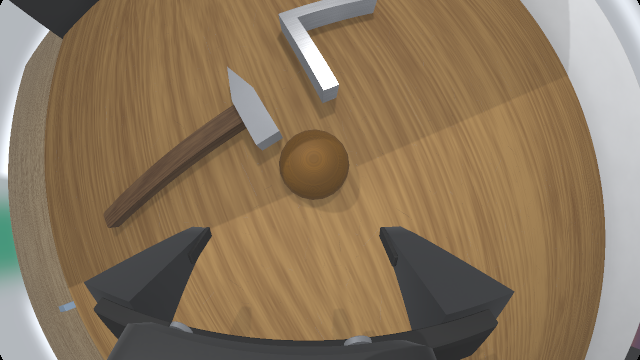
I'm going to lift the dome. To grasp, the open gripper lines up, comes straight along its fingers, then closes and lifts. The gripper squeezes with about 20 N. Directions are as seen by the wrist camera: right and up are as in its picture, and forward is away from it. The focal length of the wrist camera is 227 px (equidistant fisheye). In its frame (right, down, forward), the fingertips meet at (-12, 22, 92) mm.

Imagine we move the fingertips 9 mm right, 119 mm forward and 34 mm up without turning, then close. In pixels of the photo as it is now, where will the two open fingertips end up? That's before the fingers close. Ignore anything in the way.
(277, 167) and (355, 166)

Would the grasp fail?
No.
